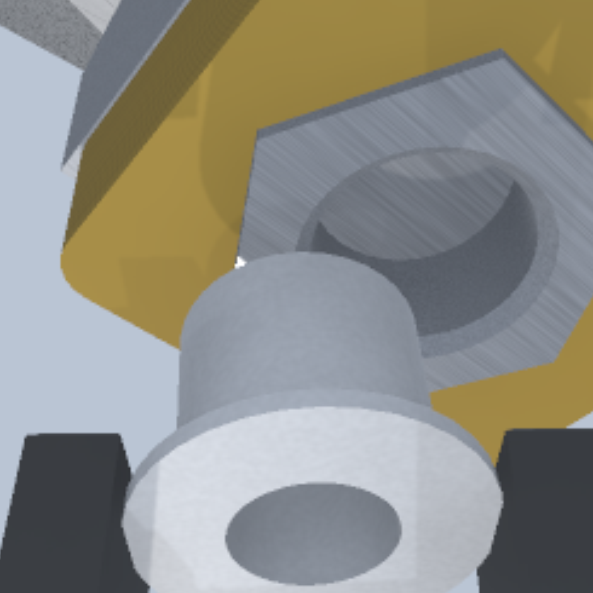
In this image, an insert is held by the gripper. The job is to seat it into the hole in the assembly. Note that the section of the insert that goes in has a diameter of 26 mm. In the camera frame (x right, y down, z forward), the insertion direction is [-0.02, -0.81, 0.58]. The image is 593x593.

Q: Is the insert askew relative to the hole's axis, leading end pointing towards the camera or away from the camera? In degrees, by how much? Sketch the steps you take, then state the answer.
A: If it were straight, the insert would be seen about 45° from end-on
It's seen about 43° from end-on
Its tail end leans 45 - 43 = 2° towards the camera, so its leading end points away from the camera
So: 2 degrees away
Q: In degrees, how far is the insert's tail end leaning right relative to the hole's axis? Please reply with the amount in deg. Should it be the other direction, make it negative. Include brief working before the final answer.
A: Leading end at (299,350)
20 mm back along its center line: (310,493)
If it were straight, that would be at (303,497)
The difference has a component of 7.7 px right
At about 10.31 px/mm, that's 7.7 / 10.31 = 0.7 mm
Its tail end leans asin(0.7 / 20) = 2° that way, so its leading end points left
So: 2
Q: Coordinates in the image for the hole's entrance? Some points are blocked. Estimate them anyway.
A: (424,265)
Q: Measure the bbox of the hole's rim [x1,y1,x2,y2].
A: [311, 164, 541, 347]
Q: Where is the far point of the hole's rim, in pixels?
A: (426,346)
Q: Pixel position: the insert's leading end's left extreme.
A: (183,365)
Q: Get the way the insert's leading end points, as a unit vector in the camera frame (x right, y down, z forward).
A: [-0.05, -0.79, 0.61]
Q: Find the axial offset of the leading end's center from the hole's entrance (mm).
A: 12.8
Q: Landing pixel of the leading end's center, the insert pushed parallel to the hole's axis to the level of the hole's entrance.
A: (296,272)
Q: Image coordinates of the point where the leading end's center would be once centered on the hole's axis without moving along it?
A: (436,342)
